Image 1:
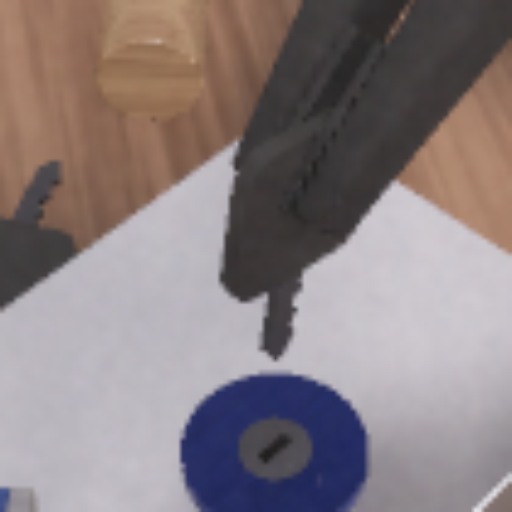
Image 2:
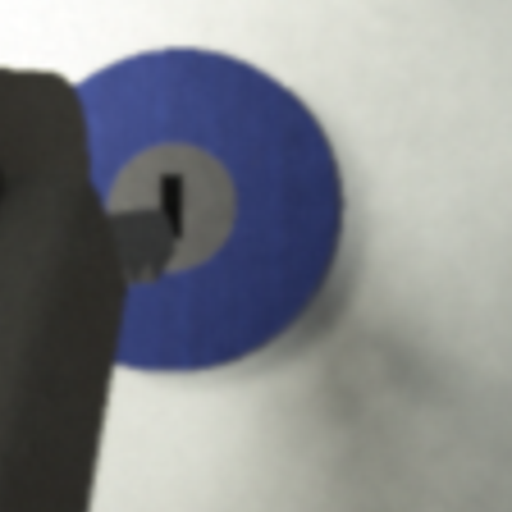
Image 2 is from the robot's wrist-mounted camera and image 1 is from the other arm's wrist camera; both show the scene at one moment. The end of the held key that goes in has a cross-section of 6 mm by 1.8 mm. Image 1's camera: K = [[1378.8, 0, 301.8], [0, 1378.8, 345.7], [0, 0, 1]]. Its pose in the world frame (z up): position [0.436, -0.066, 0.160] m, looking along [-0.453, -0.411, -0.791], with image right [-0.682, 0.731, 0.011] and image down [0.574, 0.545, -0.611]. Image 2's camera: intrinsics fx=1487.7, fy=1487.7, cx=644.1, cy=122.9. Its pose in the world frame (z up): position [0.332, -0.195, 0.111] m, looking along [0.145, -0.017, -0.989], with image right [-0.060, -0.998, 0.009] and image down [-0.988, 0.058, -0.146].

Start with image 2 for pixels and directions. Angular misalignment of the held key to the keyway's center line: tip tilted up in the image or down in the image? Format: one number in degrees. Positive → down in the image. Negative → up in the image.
-9
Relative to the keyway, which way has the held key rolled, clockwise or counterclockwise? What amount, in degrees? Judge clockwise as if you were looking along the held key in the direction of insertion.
clockwise, 2°
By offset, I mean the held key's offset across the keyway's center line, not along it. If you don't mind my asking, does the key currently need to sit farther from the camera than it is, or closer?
farther
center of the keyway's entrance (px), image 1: (274, 448)
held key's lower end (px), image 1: (275, 355)
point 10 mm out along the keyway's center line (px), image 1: (274, 413)
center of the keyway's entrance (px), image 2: (172, 207)
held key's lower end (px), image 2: (163, 242)
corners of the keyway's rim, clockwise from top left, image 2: (160, 174), (182, 173), (183, 239), (161, 241)
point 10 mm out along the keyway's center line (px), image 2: (137, 196)
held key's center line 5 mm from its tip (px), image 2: (142, 248)
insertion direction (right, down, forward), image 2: [-0.01, 0.15, 0.99]
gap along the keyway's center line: 16.7 mm
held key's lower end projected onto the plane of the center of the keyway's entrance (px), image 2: (219, 254)
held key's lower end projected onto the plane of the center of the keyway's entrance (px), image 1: (275, 416)
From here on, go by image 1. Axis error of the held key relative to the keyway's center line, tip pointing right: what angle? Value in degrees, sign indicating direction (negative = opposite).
-7
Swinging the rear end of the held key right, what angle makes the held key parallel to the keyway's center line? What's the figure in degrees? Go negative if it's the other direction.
-7
